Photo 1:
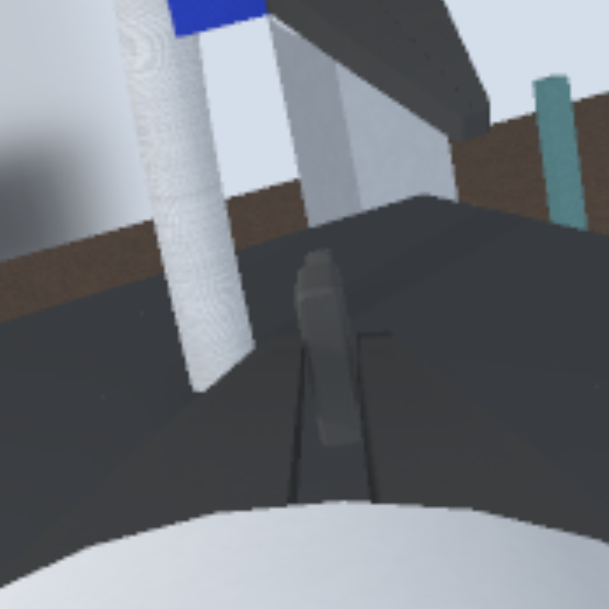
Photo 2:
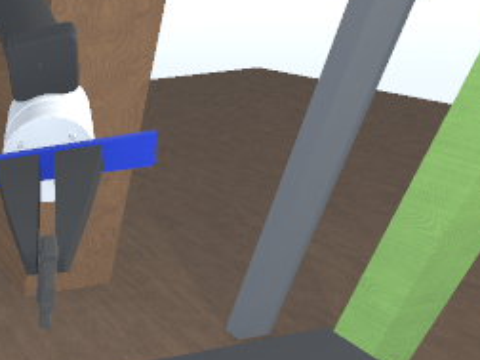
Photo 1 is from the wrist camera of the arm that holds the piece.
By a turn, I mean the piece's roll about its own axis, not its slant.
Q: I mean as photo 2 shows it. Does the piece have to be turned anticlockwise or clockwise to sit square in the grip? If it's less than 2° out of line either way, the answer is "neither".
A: anticlockwise
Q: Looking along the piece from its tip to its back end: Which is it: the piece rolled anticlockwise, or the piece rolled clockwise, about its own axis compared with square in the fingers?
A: clockwise
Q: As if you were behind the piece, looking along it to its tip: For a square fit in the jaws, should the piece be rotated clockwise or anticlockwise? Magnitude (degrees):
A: 9.0° clockwise
